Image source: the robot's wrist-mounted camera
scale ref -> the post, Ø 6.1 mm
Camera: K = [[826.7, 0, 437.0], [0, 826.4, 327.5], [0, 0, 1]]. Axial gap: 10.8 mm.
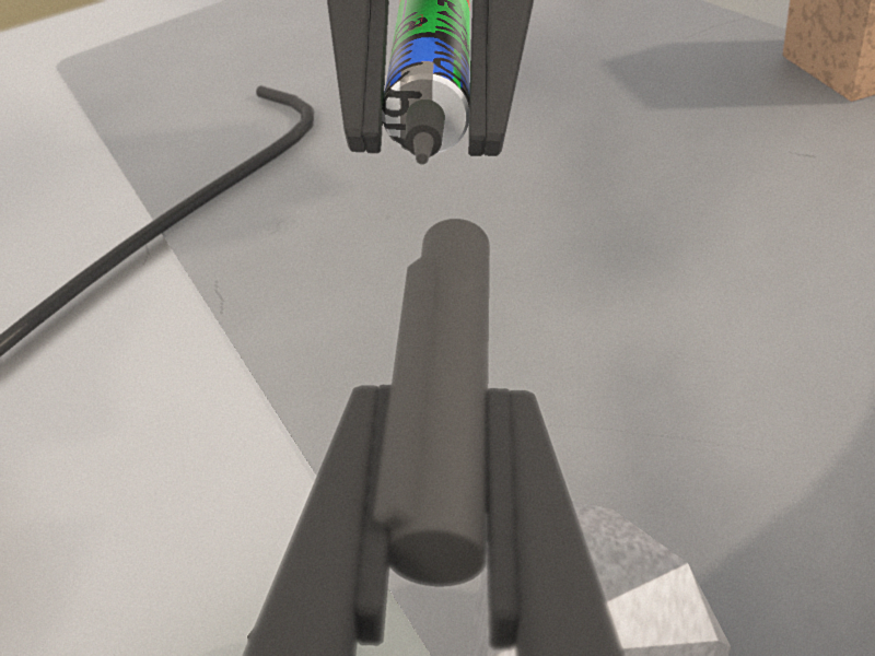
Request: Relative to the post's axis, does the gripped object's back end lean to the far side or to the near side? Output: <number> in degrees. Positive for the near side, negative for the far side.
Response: 0
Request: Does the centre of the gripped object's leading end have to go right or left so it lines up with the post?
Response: left
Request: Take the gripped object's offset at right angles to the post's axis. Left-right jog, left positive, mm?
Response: 5.4 mm
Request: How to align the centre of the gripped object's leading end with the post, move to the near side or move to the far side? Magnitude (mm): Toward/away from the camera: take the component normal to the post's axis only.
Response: 7.1 mm to the near side
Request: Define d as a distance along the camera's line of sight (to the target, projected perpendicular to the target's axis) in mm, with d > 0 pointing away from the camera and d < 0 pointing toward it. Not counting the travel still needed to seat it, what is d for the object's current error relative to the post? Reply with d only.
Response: 7.1
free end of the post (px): (422, 159)
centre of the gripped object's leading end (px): (456, 245)
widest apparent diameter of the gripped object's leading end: 67 px
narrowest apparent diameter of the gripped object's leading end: 54 px
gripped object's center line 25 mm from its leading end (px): (447, 371)
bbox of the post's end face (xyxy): [415, 153, 428, 164]
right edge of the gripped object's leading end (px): (489, 247)
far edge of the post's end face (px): (421, 164)
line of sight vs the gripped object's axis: 36°
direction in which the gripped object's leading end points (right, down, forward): [0.05, -0.66, 0.75]
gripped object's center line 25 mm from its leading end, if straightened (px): (453, 371)
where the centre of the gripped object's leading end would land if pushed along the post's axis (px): (456, 202)
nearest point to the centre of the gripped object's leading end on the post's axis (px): (418, 200)
